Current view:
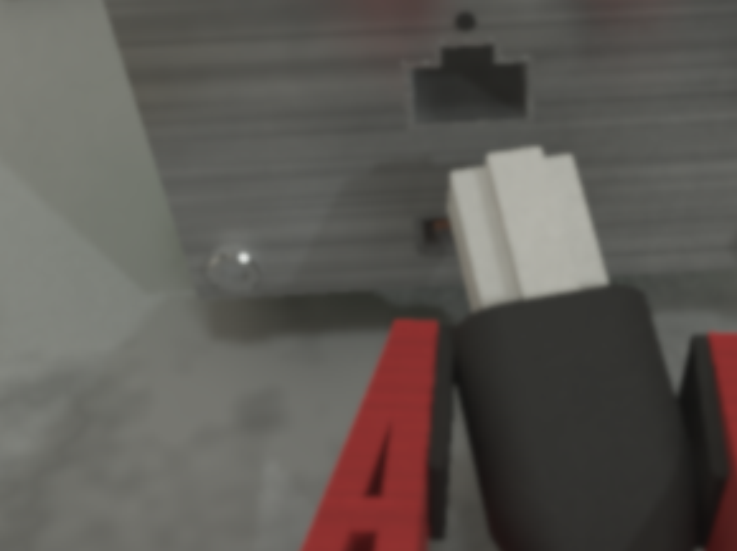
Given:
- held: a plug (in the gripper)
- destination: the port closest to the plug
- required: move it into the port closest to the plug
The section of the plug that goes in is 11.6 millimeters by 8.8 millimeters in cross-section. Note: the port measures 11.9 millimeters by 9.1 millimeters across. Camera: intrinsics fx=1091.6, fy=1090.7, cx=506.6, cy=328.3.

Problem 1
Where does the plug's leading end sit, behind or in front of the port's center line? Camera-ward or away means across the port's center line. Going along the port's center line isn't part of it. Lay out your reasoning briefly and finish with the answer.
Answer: Leading end at [507, 179], port at [469, 93]
Gap along the axis ≈ 11.4 mm
Pushed straight in, it lands at [500, 109]
Its miss has a component of 18.0 px away from the viewer
Scale that way ≈ 8.14 px/mm
Offset = 18.0 / 8.14 = 2.2 mm
Answer: behind
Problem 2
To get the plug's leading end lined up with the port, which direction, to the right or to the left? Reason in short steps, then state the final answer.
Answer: Leading end at [507, 179], port at [469, 93]
Gap along the axis ≈ 11.4 mm
Pushed straight in, it lands at [500, 109]
Its miss has a component of 29.8 px to the right
Scale that way ≈ 9.76 px/mm
Offset = 29.8 / 9.76 = 3.1 mm
Answer: left
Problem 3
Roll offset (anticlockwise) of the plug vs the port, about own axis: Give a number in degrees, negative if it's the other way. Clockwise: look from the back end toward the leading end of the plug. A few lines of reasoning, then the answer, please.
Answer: Across its leading end, its midline runs from [448, 188] to [565, 170]
Matched to the port, that would run from [448, 190] to [566, 168]
So it's rolled about 3° clockwise
Answer: -3
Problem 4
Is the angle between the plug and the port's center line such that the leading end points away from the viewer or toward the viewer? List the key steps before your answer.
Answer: If it were straight, the plug would be seen about 39° from end-on
It's seen about 62° from end-on
Its back end leans 62 - 39 = 23° away from the viewer, so its leading end points toward the viewer
Answer: toward
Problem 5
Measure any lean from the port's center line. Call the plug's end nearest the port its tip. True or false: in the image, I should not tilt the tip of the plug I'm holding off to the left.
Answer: True
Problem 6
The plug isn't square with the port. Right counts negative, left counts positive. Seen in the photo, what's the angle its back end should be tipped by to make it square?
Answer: 8°
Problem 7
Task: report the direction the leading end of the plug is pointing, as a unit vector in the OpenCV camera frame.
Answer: [-0.22, -0.91, 0.35]
